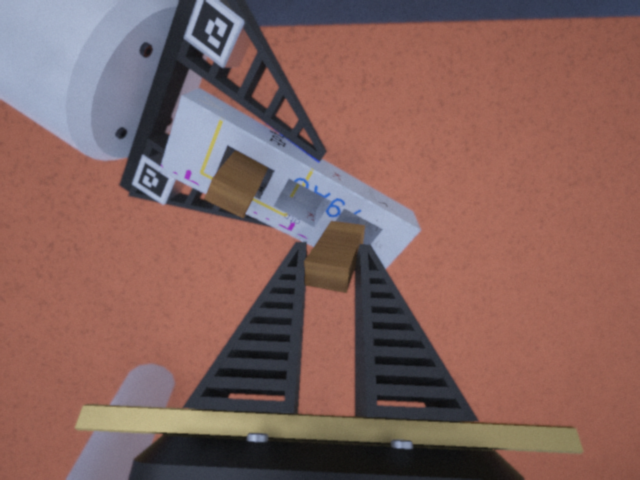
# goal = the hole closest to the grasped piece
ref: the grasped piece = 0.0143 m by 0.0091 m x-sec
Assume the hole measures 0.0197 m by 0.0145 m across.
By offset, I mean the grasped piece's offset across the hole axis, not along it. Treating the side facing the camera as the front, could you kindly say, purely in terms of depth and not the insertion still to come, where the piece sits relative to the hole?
In front of it
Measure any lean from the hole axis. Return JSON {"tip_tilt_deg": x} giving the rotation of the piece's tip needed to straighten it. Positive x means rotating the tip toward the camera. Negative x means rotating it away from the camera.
{"tip_tilt_deg": 11}
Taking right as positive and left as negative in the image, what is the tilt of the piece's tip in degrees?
12°
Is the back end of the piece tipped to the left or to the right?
left
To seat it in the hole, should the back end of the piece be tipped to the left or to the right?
right
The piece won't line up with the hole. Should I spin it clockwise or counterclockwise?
Spin it 29° clockwise.
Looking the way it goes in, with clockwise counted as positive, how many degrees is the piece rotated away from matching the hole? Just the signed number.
-29
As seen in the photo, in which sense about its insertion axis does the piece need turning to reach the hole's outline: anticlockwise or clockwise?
clockwise
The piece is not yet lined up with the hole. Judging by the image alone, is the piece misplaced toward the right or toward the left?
Toward the left
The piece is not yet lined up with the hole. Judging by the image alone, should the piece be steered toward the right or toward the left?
Toward the right
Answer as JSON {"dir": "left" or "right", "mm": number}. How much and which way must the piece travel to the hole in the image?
{"dir": "right", "mm": 3.0}
